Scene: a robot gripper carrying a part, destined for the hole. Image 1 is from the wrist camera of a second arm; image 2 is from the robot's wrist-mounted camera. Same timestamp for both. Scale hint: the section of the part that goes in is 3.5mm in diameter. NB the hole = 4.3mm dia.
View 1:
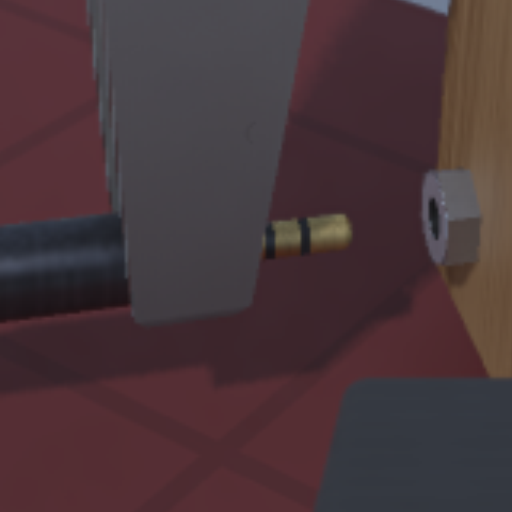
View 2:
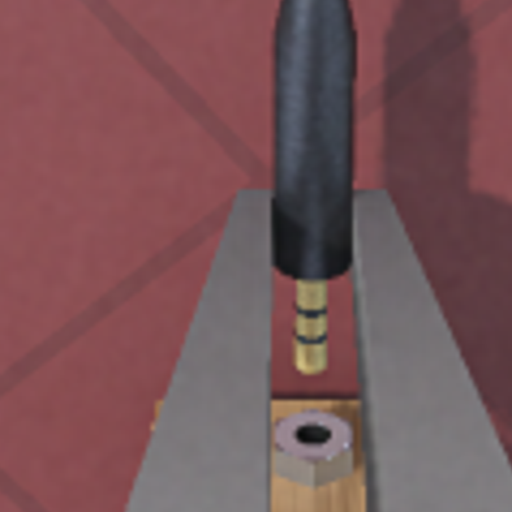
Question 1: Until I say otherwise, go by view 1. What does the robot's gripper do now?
It's lined up and straight, so slide it straight in.
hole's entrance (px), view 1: [434, 218]
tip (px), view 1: [348, 231]
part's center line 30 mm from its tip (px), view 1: [38, 269]
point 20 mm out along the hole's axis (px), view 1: [238, 243]
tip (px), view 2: [310, 368]
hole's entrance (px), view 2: [312, 434]
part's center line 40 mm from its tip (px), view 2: [314, 44]
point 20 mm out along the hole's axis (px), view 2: [314, 283]
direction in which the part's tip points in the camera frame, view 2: [0.00, 0.94, 0.34]
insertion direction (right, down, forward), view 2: [0.00, 0.94, 0.33]
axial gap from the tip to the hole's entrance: 9 mm
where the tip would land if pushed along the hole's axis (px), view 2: [310, 435]
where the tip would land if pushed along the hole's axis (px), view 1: [435, 220]
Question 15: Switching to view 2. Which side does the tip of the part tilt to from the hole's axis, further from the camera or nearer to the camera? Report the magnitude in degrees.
0 degrees
